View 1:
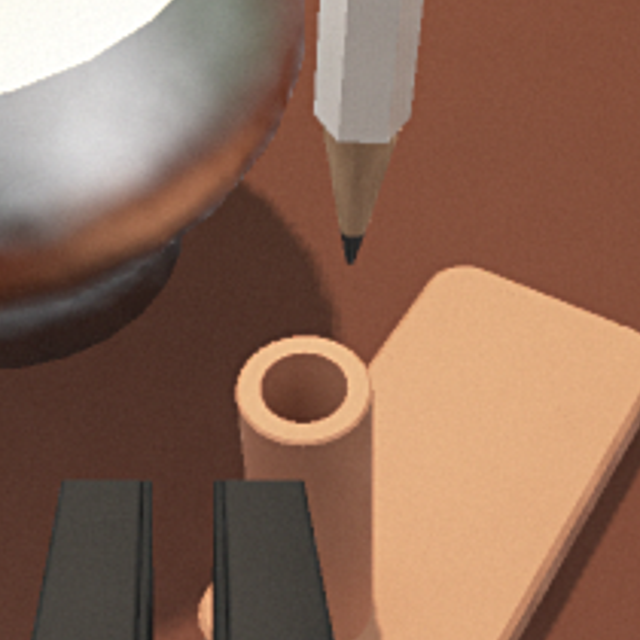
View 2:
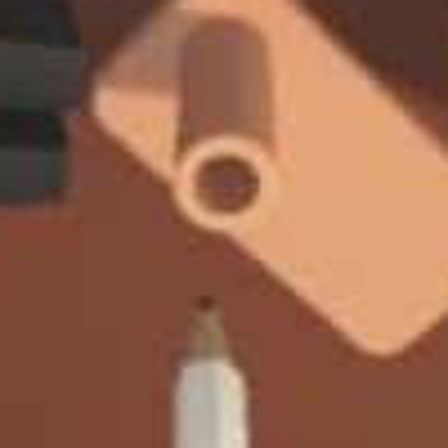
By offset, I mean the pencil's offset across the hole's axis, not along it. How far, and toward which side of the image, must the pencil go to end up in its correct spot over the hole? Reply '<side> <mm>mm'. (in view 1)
left 5.4mm
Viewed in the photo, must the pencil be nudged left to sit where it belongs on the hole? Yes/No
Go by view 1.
Yes
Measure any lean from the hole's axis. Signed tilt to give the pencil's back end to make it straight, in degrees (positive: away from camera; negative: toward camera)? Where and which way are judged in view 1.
-2°
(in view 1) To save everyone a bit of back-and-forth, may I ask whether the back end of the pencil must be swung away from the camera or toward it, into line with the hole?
Toward
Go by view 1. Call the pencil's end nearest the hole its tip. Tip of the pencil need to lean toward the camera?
No
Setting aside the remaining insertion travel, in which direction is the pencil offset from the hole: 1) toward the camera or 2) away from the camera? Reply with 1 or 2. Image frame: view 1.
1
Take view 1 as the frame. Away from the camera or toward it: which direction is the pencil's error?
Toward the camera.
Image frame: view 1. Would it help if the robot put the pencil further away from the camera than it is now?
Yes
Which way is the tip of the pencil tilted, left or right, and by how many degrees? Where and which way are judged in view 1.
Left, 4 degrees
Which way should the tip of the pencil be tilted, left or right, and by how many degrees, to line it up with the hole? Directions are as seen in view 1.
Right, 4 degrees
